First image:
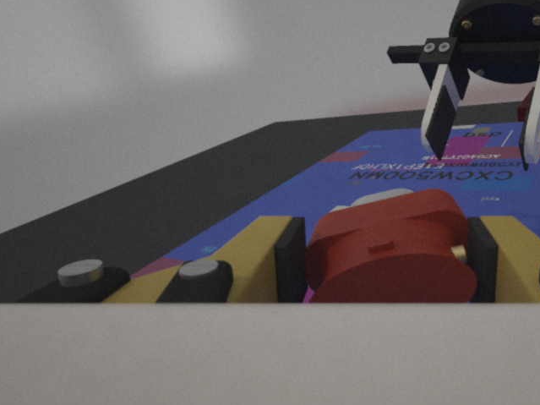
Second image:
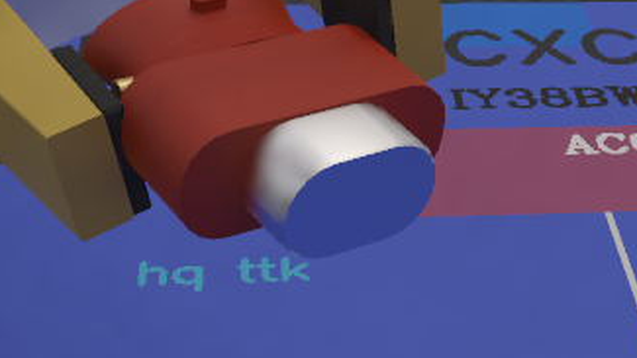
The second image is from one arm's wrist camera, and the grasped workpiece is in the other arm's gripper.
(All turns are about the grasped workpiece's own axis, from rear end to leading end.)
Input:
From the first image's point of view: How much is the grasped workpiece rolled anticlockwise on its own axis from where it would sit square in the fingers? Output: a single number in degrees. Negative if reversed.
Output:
13

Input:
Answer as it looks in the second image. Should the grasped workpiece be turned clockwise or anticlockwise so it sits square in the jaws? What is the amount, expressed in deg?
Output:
13° anticlockwise

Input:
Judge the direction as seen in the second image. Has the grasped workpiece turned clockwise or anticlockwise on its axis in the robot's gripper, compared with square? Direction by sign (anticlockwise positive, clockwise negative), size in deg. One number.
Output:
-13

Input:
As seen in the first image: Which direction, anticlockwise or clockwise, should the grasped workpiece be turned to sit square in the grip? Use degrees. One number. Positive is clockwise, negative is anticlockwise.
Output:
13
